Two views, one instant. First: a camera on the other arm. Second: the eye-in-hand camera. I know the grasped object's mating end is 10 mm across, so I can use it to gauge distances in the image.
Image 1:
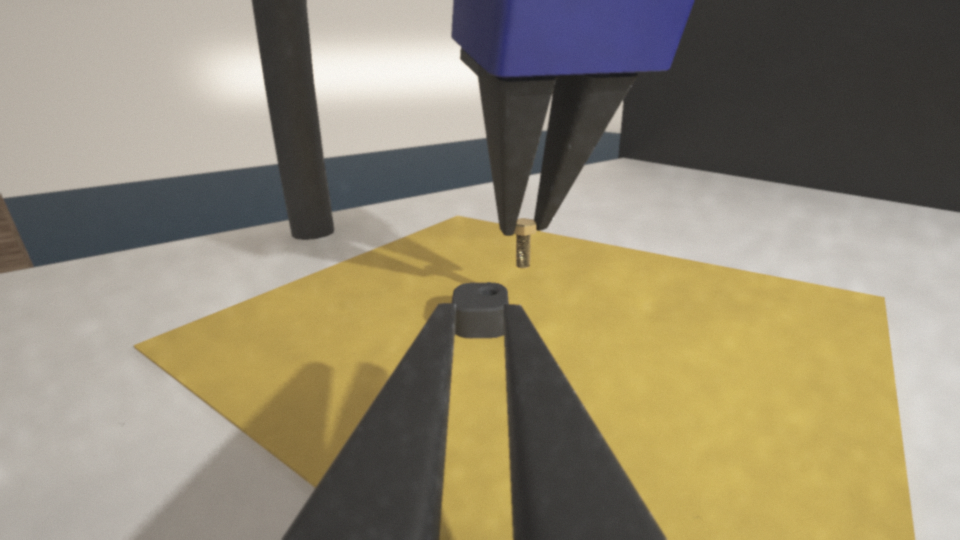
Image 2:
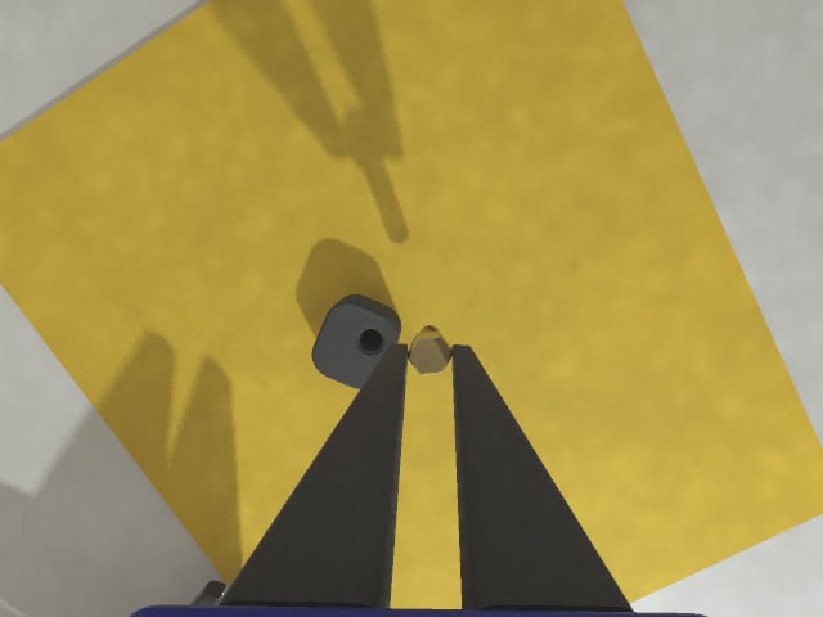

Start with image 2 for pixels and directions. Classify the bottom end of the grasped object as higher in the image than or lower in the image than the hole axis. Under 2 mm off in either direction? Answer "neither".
Higher
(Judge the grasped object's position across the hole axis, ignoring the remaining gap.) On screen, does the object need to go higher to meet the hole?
No
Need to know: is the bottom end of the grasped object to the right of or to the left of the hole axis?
Right
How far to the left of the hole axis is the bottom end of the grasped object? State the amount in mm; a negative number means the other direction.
-28.0
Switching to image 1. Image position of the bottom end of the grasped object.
[522, 265]
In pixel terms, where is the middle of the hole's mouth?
[488, 290]
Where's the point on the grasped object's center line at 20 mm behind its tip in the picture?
[523, 238]
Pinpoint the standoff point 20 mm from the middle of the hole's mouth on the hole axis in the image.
[488, 262]
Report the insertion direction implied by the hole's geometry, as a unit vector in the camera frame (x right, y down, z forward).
[0.03, 0.92, 0.40]
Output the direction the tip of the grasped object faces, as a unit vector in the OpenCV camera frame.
[0.02, 0.92, 0.40]
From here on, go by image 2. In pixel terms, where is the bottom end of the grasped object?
[429, 335]
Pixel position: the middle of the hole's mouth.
[370, 341]
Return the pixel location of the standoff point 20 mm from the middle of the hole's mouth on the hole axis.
[364, 353]
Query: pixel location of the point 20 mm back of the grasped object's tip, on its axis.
[429, 347]
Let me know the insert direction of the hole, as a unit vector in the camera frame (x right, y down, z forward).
[0.00, -0.19, 0.98]
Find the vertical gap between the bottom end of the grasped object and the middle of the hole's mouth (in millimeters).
10.0
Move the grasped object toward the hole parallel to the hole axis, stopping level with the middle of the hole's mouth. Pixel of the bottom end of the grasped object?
[430, 330]
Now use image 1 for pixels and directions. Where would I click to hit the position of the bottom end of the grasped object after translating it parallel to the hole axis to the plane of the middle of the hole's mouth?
[522, 279]
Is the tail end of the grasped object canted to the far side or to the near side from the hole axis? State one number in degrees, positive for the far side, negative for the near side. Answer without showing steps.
0
